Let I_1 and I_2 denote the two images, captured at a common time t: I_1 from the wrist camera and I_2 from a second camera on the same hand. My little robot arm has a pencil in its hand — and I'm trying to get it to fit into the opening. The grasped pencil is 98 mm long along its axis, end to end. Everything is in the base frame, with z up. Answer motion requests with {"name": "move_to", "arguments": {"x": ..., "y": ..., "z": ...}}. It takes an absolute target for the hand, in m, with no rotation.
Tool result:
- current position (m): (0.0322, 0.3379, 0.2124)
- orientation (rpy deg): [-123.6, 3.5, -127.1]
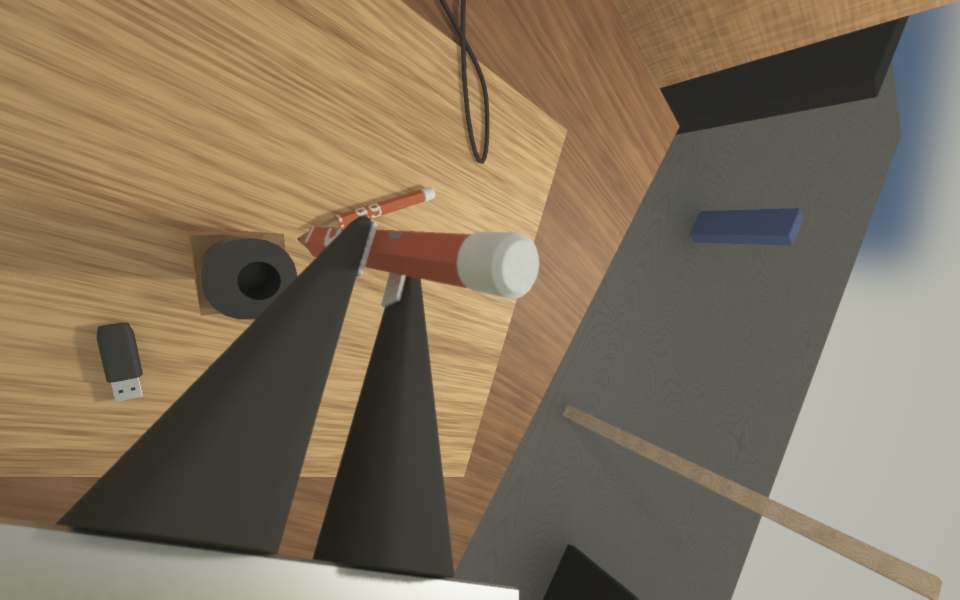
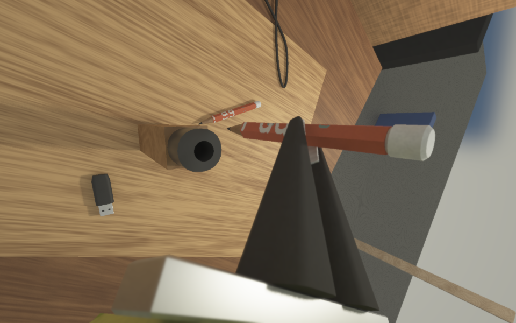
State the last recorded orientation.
[-123.6, 3.5, -127.1]
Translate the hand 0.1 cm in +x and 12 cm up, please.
{"name": "move_to", "arguments": {"x": 0.0332, "y": 0.3379, "z": 0.3324}}
